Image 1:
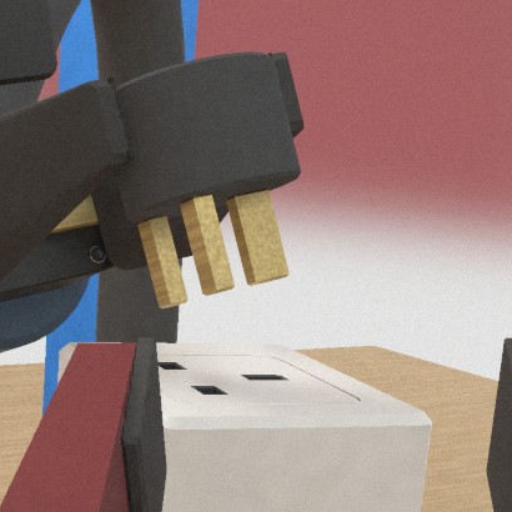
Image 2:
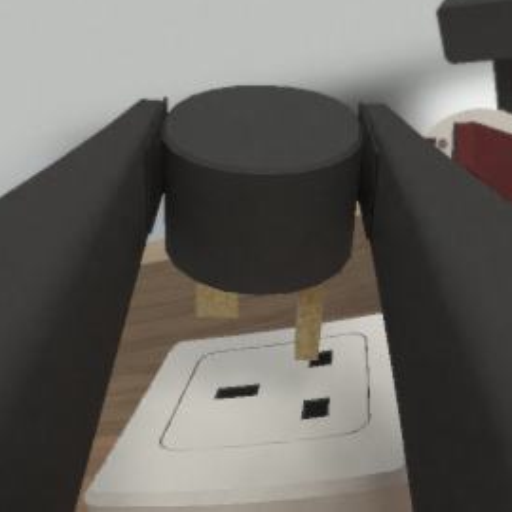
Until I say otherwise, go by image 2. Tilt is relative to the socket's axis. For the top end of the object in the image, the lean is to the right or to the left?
right

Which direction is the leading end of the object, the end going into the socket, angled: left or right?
left

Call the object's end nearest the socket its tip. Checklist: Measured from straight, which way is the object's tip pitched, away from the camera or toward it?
The tip is pitched 18° away from the camera.

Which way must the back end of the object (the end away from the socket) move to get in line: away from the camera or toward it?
Away from the camera

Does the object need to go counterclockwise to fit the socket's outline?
No

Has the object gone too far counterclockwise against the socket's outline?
Yes

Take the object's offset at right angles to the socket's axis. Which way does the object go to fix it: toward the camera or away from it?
Away from the camera, 1.4 mm.
